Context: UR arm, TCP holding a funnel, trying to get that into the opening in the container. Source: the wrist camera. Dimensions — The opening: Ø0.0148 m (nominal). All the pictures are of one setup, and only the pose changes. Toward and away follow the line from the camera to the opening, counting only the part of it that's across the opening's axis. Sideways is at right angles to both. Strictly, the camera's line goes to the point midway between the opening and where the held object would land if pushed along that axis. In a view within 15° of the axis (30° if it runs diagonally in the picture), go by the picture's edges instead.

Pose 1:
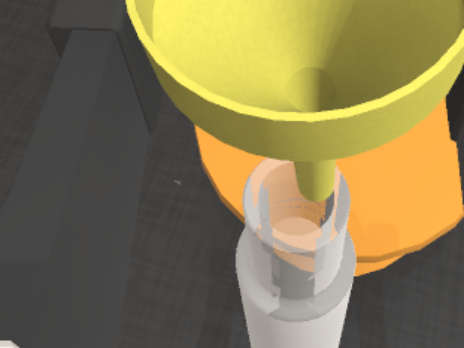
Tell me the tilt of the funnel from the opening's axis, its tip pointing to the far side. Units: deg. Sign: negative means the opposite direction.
6

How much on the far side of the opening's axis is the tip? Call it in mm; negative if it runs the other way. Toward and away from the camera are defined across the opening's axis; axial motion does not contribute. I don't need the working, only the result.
1.1

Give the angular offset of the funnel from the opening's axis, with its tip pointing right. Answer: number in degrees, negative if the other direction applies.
2

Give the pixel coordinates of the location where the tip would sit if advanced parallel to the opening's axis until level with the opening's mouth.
x=315, y=192

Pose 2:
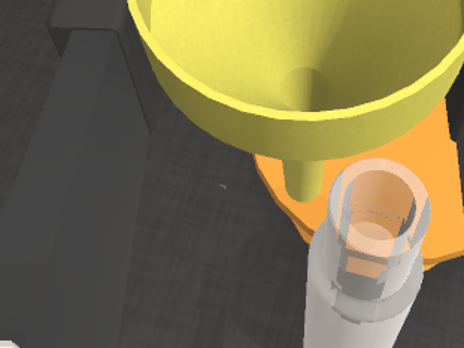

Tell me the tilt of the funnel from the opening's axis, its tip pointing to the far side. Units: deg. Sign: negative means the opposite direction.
6

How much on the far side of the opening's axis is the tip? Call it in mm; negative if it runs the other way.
-3.8

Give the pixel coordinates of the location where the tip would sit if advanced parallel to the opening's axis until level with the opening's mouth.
x=302, y=208

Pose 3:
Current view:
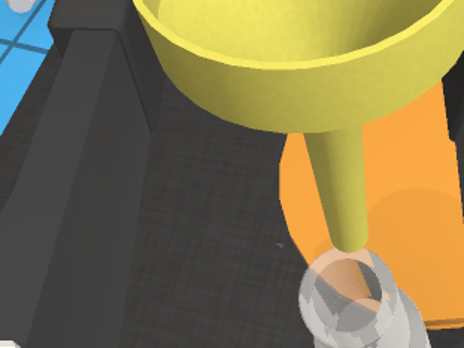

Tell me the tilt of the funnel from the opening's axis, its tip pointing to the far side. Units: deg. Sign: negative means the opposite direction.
-1

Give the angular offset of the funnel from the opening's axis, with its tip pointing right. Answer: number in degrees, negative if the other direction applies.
-6

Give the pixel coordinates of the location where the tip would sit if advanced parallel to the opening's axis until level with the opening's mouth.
x=371, y=285

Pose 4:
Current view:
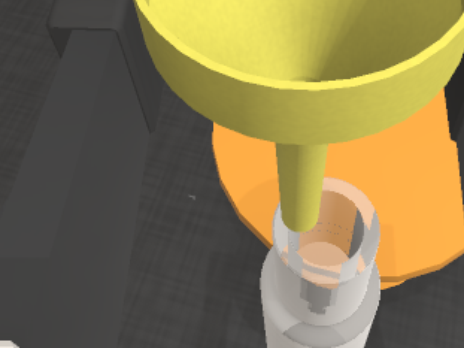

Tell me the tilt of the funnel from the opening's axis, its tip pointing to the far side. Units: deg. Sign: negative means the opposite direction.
0

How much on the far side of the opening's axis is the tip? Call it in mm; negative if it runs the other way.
-1.0

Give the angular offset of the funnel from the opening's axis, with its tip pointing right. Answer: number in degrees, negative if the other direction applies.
0

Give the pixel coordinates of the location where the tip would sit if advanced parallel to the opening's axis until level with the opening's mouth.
x=299, y=229

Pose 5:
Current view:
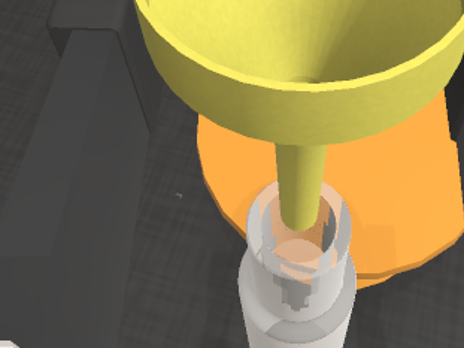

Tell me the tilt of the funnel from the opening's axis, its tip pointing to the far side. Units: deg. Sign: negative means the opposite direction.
0

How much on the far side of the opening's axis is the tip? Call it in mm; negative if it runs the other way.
-1.6

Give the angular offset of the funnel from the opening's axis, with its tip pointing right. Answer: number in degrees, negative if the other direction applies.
0

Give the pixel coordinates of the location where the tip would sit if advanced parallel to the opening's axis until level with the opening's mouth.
x=298, y=232

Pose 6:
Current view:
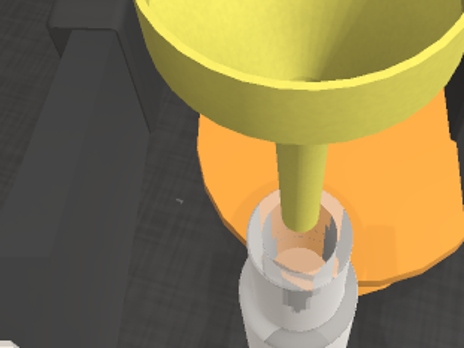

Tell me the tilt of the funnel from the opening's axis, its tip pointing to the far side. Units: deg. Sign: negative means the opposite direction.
0

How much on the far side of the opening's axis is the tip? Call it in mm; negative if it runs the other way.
0.0

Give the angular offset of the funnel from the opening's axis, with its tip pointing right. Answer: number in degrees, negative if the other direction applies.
0

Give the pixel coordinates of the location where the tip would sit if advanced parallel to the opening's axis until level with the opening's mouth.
x=299, y=234

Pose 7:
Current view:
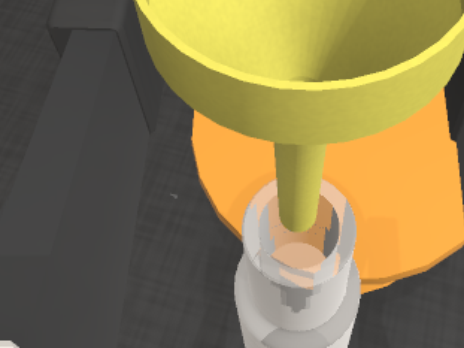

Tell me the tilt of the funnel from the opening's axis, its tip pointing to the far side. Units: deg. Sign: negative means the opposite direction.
0

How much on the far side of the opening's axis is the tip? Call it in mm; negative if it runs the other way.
2.3

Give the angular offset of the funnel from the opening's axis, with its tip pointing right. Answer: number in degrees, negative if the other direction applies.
0

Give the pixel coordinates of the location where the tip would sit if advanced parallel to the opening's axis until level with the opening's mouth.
x=297, y=214

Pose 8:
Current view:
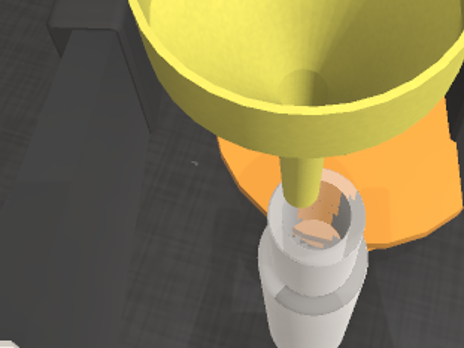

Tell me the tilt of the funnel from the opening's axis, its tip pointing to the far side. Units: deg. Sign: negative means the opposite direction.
0

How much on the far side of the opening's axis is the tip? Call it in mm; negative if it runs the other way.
-1.3

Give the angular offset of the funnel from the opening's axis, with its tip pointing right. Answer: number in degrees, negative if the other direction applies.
0

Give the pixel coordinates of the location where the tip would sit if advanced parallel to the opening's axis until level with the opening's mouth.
x=300, y=219
